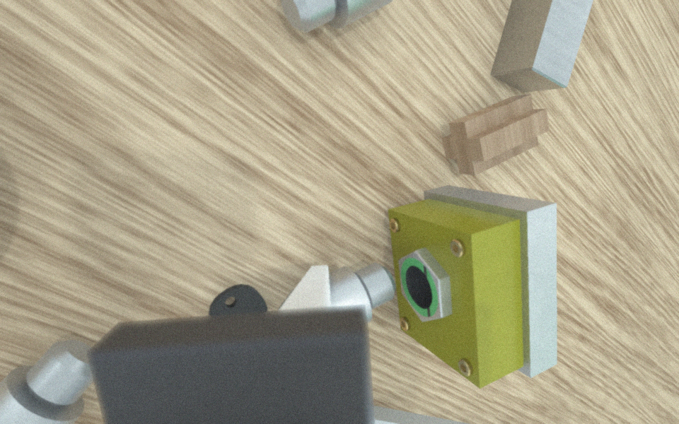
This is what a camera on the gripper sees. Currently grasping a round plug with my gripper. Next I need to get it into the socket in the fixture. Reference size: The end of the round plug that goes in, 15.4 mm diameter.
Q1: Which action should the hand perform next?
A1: Tilt the round plug's tail end 6 deg toward the top of the picture and 4 deg to the near side, pivoting on its tip. Shift the round plug 6.6 mm toward the bottom of the picture and 10.1 mm to the near side. Then push it straight in.
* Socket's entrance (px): [418, 287]
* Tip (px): [387, 278]
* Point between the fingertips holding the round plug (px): [323, 305]
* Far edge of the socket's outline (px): [408, 290]
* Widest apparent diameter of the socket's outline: 46 px
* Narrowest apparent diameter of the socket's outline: 22 px
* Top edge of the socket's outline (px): [410, 266]
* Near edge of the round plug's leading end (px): [392, 276]
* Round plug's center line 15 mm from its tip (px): [353, 295]
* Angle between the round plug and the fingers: 66 deg
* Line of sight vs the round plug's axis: 68 deg
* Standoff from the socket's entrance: 5.6 mm
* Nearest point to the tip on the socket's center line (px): [405, 291]
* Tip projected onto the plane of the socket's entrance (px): [399, 274]
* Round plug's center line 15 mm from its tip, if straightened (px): [352, 290]
